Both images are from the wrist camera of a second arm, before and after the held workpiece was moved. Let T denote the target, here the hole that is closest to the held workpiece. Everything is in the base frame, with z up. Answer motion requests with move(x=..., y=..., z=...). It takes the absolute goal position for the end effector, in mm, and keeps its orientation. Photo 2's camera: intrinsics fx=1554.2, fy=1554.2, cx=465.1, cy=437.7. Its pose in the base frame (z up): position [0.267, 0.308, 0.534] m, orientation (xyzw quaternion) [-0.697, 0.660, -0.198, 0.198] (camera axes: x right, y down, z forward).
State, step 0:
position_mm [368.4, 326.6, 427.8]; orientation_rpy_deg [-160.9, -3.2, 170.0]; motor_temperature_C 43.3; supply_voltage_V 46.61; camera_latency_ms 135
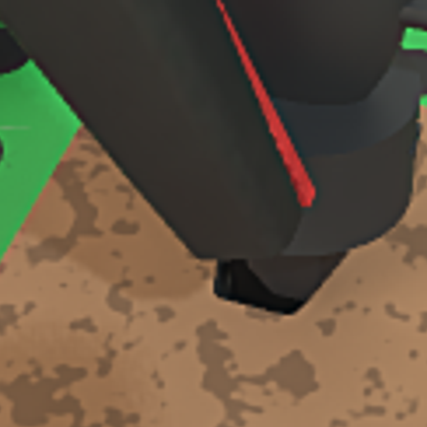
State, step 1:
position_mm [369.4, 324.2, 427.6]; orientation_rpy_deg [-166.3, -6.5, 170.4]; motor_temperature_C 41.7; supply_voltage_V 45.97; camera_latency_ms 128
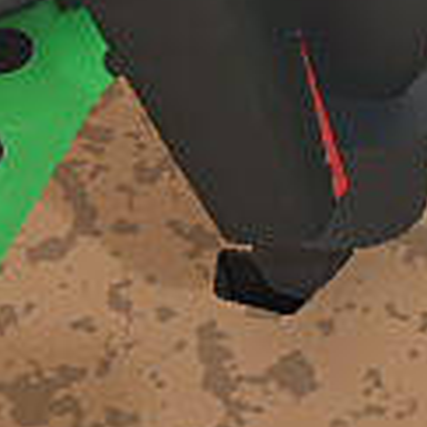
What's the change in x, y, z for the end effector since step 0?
[1.0, -2.4, -0.2]
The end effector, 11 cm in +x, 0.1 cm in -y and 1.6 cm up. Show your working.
Now at [369.4, 324.2, 427.6]
Move by [110.0, -1.0, 16.0]
x: 369.4 + 110.0 = 479.4
y: 324.2 - 1.0 = 323.2
z: 427.6 + 16.0 = 443.6
Answer: move(x=479.4, y=323.2, z=443.6)
